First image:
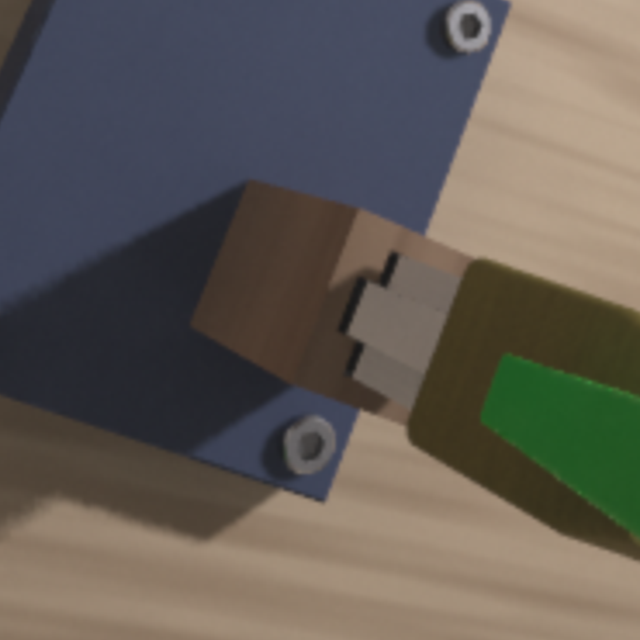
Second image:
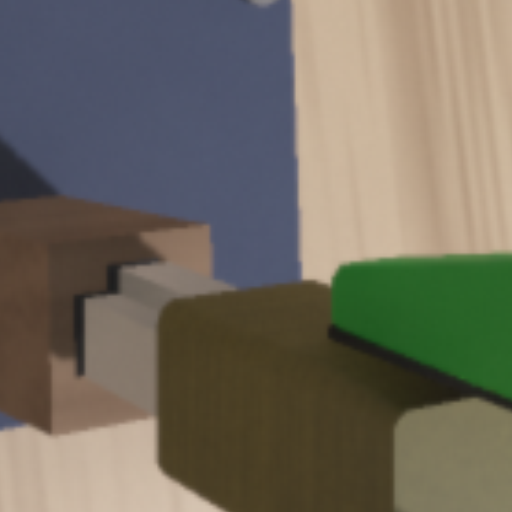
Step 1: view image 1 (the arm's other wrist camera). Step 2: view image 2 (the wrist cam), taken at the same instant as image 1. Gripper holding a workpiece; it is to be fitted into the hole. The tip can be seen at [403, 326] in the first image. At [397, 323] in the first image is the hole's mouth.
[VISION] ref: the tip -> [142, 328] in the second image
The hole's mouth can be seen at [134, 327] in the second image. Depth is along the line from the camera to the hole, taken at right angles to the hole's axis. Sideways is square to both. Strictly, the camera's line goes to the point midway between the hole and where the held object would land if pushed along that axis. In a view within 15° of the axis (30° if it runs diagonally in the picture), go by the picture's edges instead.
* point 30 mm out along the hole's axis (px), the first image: [583, 399]
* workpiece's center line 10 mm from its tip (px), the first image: [462, 353]
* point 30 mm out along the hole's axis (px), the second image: [356, 399]
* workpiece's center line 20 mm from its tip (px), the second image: [278, 391]
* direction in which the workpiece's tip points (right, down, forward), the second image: [-0.48, 0.00, 0.88]
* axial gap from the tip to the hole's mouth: 1.5 mm
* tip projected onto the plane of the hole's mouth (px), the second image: [134, 325]
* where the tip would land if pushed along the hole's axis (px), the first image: [396, 323]

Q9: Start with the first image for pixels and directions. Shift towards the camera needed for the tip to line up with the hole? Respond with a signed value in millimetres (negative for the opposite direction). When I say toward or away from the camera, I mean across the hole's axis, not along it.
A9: -0.1

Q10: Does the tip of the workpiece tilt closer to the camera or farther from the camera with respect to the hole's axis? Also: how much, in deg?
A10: 4° closer

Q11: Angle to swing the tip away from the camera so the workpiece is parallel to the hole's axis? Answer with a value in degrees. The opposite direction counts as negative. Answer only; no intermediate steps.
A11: 4

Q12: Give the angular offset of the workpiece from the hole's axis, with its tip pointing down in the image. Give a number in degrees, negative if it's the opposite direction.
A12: -1

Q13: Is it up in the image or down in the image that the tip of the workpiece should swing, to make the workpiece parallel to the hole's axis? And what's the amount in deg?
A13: 1° down

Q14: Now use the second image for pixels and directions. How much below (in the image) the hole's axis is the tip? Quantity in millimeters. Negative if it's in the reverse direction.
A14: -0.1
